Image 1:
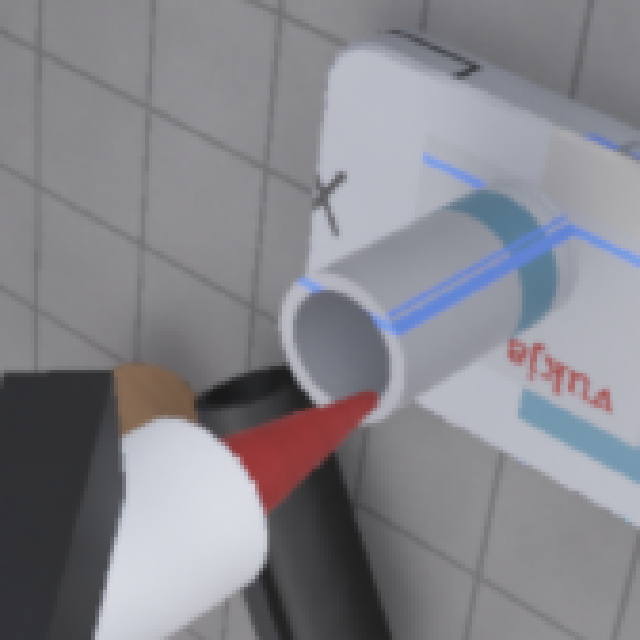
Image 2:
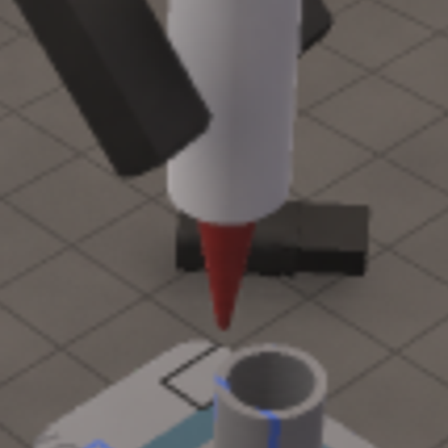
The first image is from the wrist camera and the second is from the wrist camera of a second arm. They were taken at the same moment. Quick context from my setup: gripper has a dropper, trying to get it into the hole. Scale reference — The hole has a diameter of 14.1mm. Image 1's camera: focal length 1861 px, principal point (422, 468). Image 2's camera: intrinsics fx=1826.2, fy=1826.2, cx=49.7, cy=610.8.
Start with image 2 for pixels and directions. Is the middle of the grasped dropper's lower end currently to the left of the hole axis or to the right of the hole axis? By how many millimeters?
8.0 mm left
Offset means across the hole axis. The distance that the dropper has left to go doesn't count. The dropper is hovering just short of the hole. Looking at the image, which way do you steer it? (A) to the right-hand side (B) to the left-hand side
A
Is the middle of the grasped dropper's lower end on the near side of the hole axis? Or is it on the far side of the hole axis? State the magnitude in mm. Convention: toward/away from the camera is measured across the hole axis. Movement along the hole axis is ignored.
5.5 mm to the far side
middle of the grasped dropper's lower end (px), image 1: (372, 399)
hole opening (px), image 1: (341, 349)
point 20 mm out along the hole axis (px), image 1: (216, 419)
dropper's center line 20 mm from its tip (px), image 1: (243, 476)
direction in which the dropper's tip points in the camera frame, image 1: [0.61, -0.41, 0.68]
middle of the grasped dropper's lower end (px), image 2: (223, 325)
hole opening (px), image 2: (271, 380)
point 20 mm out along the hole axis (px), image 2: (277, 281)
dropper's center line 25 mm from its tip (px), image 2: (228, 195)
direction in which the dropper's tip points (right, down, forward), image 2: [0.04, 0.66, 0.75]
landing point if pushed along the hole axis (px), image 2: (222, 356)
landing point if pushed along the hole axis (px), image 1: (409, 376)
